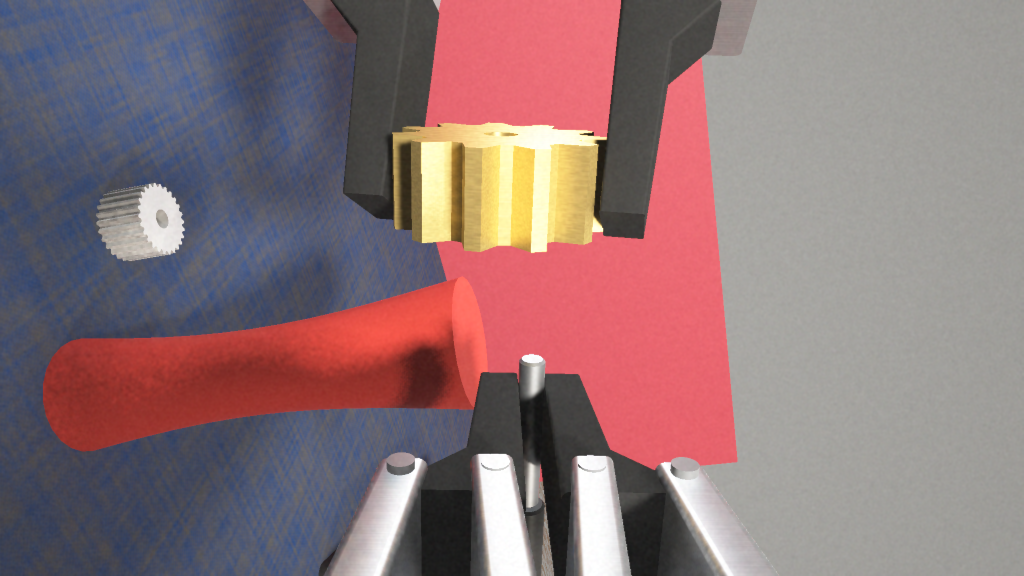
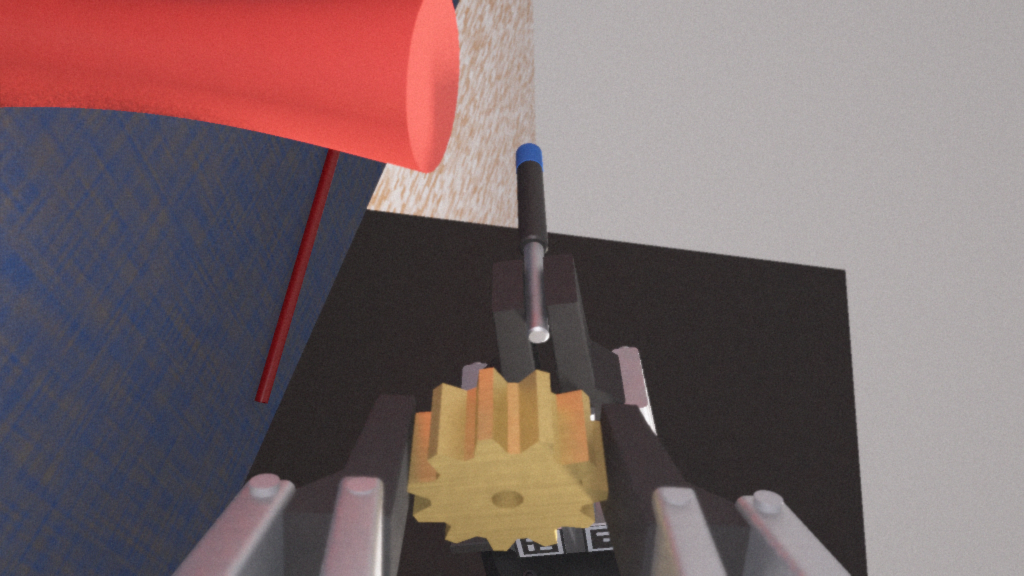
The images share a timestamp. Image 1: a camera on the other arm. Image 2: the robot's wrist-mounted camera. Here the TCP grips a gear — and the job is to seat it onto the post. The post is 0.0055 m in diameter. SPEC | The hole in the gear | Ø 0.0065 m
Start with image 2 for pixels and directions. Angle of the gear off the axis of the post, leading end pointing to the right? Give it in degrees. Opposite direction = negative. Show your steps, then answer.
Leading end at x=507, y=429
10 mm back along its center line: x=507, y=468
If it were straight, that would be at x=507, y=468
The difference has a component of 0.0 px to the left
At about 4.77 px/mm, that's 0.0 / 4.77 = 0.0 mm
Its tail end leans asin(0.0 / 10) = 0° that way
=> 0

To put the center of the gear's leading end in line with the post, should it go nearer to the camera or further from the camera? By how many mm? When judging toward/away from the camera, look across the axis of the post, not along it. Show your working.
Image 2: leading end at x=507, y=429, post at x=537, y=336
Image 1: leading end at x=498, y=225, post at x=532, y=358
Let g be the gap along the axis, d the offset away from image 2's camera, and s the offset to the right in image 2
s ≈ -7.8 mm
In image 2 it looks 20.0 mm out along the axis: 0.71 g + 0.7 d + 0.02 s = 20.0
In image 1 it looks 25.8 mm out along the axis: 0.92 g - 0.4 d - 0.02 s = 25.8
Solving: g = 28.0 mm, d = 0.4 mm
=> nearer, 0.4 mm

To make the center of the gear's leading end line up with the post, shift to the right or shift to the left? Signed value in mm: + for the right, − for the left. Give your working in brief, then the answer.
Leading end at x=507, y=429, post at x=537, y=336
Gap along the axis ≈ 28.0 mm
Pushed straight on, it lands at x=506, y=338
Its miss has a component of 31.4 px to the left
Scale that way ≈ 4.05 px/mm
Offset = 31.4 / 4.05 = 7.8 mm
=> 7.8

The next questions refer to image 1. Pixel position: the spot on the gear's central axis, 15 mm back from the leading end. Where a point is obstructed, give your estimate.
x=500, y=147

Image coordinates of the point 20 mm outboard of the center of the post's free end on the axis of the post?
x=536, y=266

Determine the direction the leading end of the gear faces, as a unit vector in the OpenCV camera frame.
[-0.03, 0.95, 0.32]

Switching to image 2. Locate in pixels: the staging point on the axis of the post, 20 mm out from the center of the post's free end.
x=540, y=399

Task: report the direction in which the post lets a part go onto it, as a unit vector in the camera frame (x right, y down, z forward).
[-0.01, -0.67, 0.74]

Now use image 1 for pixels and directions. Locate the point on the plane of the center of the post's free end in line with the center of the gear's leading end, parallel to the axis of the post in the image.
x=495, y=356

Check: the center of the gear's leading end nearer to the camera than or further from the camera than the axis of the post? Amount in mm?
further, 0.4 mm
